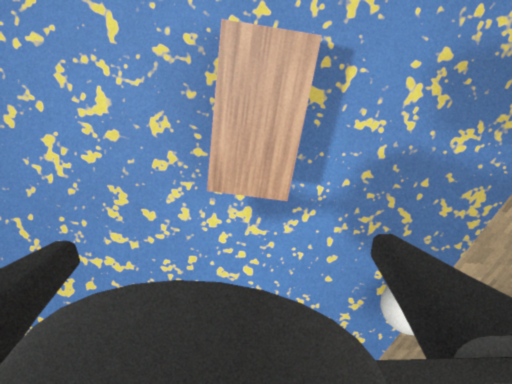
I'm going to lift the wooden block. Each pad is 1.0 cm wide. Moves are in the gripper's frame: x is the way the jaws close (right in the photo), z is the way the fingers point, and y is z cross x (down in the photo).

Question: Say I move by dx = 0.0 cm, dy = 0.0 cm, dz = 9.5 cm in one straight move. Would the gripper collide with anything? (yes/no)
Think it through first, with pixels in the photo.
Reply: Path of the gripper's tip: (225, 249) to (237, 158)
Height above the table: 11.6 cm to 2.0 cm
Nothing is in the way.
Answer: no

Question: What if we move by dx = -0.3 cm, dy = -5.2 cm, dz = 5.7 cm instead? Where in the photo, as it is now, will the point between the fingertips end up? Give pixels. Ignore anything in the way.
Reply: (222, 73)

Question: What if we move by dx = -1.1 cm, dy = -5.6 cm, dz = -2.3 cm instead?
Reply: (140, 76)

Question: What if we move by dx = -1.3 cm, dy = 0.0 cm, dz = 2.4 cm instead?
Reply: (198, 215)

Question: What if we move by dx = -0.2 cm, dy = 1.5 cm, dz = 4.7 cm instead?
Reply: (230, 219)

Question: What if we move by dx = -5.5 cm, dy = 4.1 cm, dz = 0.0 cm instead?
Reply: (90, 340)

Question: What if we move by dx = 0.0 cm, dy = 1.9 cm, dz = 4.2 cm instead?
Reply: (234, 231)
